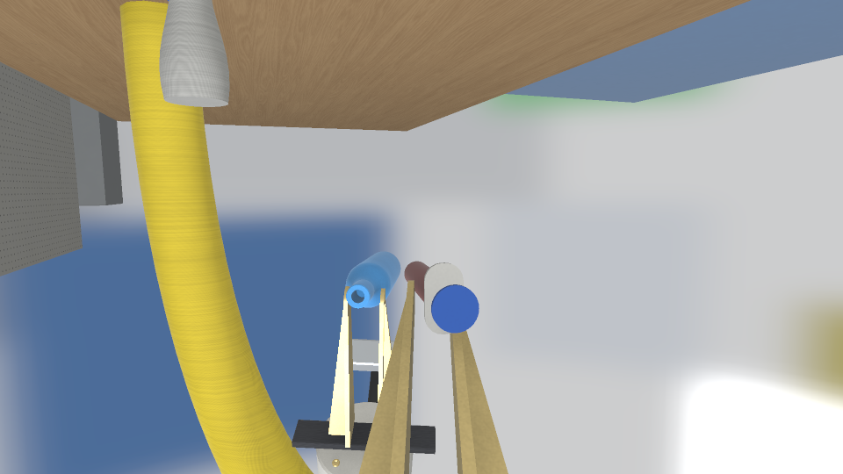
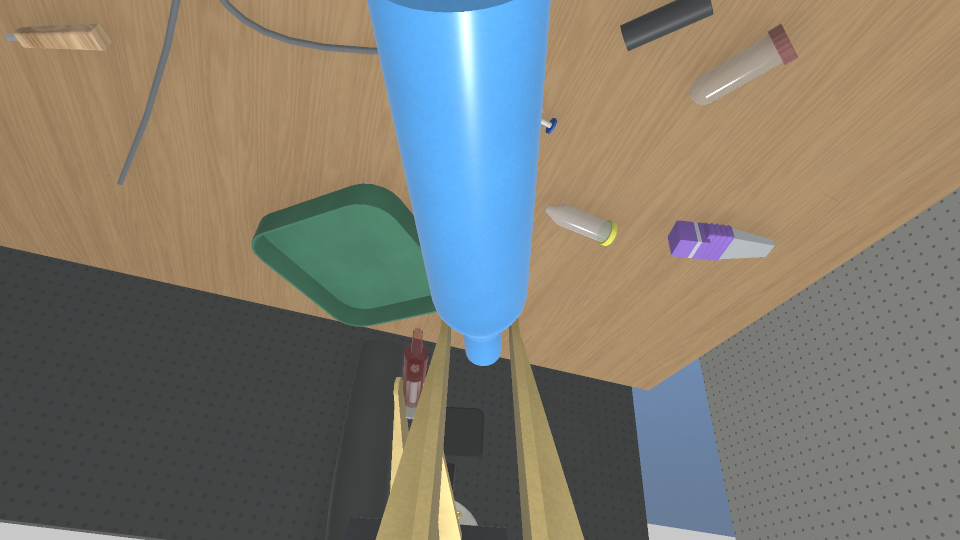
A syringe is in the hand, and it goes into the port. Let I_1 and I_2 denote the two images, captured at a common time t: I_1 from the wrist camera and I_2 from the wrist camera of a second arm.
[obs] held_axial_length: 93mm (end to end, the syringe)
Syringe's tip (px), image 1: [410, 268]
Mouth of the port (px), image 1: [357, 296]
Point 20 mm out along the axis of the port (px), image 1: [351, 303]
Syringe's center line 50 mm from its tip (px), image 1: [428, 284]
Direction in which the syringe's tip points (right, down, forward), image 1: [-0.15, -0.05, 0.99]
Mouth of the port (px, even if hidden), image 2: [483, 349]
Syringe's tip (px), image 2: [417, 332]
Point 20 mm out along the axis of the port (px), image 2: [485, 372]
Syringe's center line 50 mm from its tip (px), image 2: [414, 378]
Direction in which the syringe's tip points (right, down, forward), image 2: [0.13, -0.54, -0.83]
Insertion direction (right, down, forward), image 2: [-0.03, -0.55, -0.83]
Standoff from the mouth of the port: 23 mm
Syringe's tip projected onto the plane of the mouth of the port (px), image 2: [409, 303]
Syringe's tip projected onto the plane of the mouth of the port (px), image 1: [412, 263]
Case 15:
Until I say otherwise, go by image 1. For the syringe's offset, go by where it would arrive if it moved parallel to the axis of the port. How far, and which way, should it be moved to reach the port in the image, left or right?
28 mm left
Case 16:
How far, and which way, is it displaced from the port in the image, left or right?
28 mm right
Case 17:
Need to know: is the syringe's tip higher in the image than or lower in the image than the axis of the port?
Higher
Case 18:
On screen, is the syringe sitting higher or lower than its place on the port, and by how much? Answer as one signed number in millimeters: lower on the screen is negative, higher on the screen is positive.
+17 mm
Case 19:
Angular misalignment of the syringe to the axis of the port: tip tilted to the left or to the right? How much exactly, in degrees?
Left, 10 degrees
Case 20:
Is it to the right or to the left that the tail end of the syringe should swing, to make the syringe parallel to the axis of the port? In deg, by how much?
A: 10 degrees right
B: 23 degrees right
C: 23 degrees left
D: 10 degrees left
D
